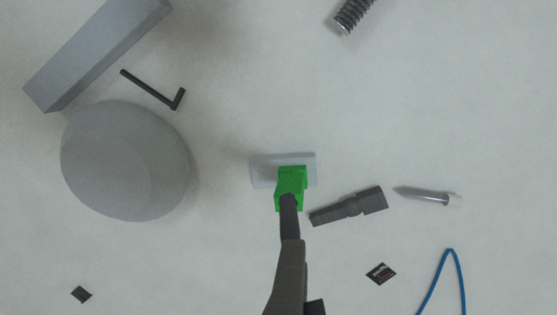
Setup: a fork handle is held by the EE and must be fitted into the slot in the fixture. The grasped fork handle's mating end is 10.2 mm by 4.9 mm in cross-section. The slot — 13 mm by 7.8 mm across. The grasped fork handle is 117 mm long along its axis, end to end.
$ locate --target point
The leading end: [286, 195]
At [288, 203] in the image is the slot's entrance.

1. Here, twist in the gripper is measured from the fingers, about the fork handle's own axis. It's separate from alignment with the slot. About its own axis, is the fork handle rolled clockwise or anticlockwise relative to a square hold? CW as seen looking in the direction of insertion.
Anticlockwise
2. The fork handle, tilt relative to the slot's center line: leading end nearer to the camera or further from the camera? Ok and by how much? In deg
2 degrees further
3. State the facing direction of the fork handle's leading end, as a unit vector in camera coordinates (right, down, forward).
[-0.03, -0.34, 0.94]
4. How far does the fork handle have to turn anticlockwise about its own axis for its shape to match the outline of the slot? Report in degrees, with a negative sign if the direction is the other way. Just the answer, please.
-11
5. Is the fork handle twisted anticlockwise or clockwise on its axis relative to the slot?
Anticlockwise
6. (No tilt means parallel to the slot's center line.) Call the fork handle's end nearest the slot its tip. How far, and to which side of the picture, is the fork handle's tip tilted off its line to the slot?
8° to the left
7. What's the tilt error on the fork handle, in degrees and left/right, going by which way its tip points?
8° left
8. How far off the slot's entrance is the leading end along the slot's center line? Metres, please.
0.0015 m
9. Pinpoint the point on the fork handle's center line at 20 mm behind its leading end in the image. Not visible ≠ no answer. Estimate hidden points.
[288, 212]
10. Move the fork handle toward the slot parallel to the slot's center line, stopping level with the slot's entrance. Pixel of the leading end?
[287, 193]
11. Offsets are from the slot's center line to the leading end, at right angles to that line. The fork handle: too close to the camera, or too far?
Too close
